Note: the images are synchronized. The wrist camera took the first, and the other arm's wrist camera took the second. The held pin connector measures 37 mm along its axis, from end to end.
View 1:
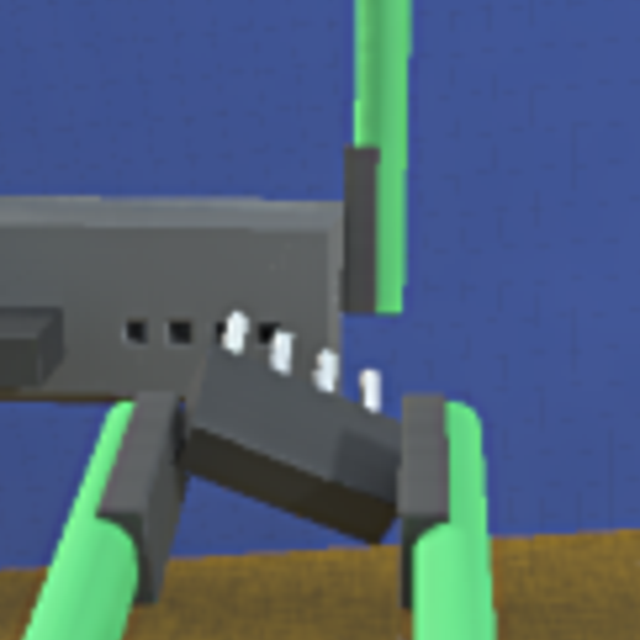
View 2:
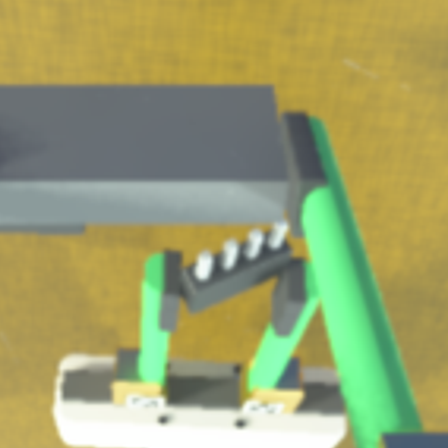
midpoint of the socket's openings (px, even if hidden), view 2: (174, 169)
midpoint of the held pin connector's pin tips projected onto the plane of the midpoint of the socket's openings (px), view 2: (250, 179)
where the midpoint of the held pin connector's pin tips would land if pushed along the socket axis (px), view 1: (309, 315)
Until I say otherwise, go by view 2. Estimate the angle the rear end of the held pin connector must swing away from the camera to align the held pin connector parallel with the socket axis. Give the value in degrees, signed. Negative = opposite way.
-18
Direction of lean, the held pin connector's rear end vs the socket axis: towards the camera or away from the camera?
away
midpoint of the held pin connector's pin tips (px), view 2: (244, 239)
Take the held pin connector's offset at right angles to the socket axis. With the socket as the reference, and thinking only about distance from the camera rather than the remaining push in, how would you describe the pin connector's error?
Closer to the camera than the target
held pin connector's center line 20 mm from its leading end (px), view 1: (296, 420)
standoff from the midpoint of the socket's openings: 23.7 mm
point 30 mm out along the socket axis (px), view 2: (173, 243)
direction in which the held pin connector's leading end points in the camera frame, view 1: [0.03, -0.65, 0.76]
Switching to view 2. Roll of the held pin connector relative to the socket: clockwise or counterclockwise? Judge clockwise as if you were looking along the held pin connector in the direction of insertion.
clockwise
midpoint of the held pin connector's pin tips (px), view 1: (304, 348)
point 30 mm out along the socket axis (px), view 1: (181, 380)
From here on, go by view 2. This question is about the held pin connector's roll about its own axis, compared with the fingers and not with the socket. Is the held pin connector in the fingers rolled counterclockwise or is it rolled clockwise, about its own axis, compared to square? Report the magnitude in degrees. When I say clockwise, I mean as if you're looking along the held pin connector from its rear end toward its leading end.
27° clockwise
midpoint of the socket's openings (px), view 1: (201, 334)
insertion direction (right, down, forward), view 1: [-0.01, -0.39, 0.92]
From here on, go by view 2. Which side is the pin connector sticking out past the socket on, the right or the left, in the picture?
right
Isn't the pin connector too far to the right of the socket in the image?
Yes
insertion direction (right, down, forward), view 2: [-0.01, -0.72, -0.70]
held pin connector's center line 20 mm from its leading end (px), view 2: (236, 264)
